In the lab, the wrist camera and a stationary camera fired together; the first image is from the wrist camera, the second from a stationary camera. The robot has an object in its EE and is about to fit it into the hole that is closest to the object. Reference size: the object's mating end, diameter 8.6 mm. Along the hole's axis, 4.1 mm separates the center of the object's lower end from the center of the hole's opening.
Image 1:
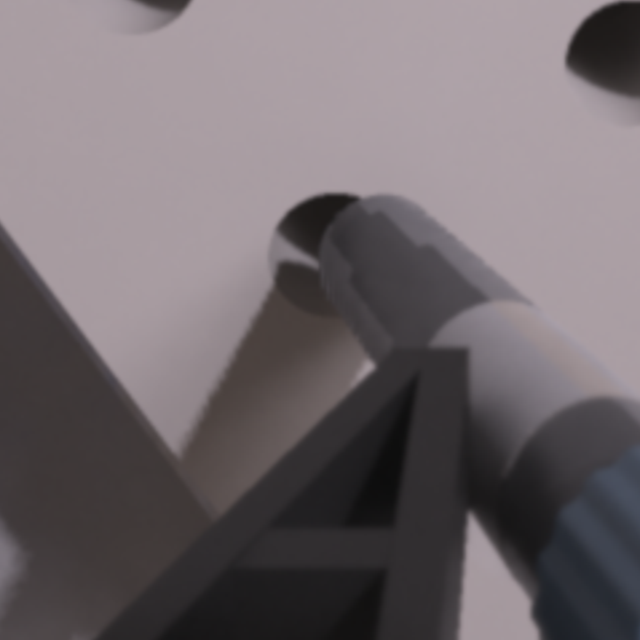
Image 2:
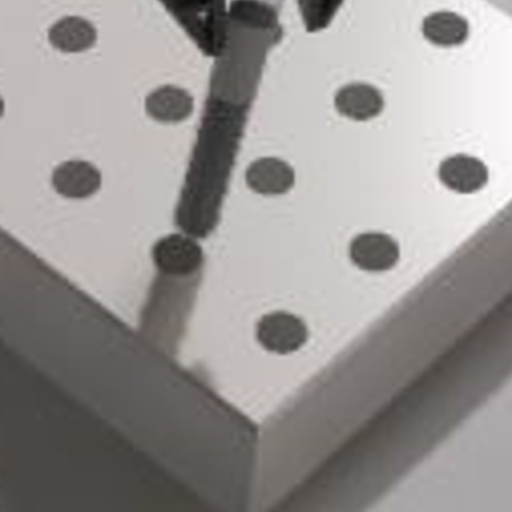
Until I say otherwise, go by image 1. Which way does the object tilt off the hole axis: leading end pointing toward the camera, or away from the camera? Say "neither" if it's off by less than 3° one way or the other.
away
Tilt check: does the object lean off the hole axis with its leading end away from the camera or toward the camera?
away
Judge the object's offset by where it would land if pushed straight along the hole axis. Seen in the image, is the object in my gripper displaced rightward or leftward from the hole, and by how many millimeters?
Rightward, 3 mm
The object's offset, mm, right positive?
3 mm
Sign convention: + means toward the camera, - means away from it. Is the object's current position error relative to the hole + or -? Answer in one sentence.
The error is +.
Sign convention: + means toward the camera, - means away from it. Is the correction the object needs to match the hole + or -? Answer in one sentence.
The correction is -.
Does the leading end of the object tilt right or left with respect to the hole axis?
left
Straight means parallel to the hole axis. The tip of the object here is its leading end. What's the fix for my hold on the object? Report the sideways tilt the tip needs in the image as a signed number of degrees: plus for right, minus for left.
11.8°
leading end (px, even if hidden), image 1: [377, 254]
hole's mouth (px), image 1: [334, 255]
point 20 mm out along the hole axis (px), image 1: [316, 398]
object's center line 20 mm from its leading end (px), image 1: [448, 333]
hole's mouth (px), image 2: [176, 254]
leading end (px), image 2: [192, 229]
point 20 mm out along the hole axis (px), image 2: [182, 181]
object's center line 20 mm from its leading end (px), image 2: [218, 138]
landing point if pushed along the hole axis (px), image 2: [191, 243]
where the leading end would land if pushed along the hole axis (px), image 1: [379, 230]
